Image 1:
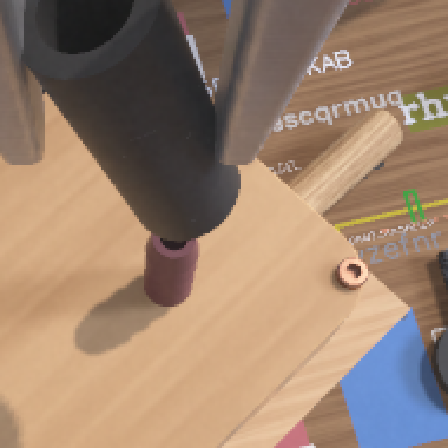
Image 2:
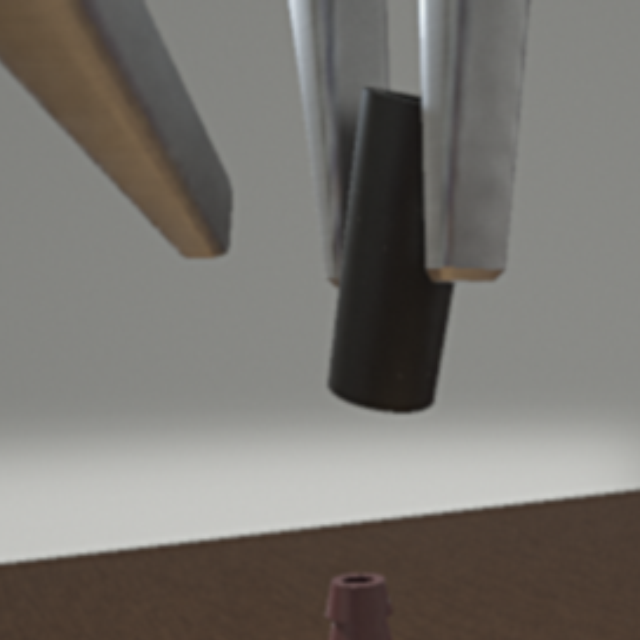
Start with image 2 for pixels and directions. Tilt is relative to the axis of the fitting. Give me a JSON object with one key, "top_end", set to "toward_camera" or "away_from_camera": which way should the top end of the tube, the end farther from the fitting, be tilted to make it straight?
{"top_end": "away_from_camera"}
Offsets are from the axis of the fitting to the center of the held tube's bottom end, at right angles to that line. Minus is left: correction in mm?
-4.4 mm
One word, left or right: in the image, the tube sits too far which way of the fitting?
right
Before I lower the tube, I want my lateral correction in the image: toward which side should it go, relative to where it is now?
The left.
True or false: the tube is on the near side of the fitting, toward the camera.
False
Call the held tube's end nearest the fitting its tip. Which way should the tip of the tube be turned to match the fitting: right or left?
Right
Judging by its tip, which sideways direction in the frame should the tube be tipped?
Right
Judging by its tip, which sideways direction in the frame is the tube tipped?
Left
